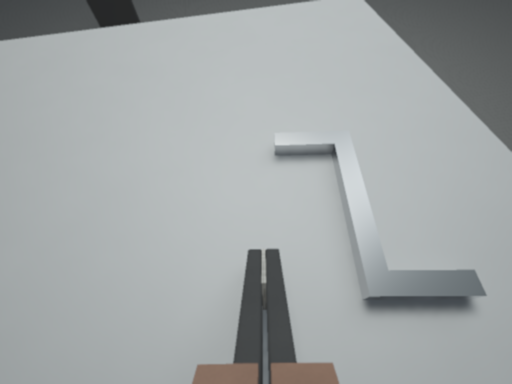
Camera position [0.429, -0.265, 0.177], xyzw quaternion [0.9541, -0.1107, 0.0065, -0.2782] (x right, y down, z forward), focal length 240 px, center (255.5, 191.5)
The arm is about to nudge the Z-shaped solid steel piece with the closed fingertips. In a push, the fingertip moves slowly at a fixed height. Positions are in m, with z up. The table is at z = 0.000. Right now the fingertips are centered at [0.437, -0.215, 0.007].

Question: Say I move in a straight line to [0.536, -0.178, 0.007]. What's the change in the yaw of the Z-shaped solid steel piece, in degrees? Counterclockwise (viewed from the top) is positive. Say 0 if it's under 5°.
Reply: 0

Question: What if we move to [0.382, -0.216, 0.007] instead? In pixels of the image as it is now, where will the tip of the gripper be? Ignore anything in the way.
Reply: [187, 277]

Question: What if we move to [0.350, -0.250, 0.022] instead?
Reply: [126, 346]
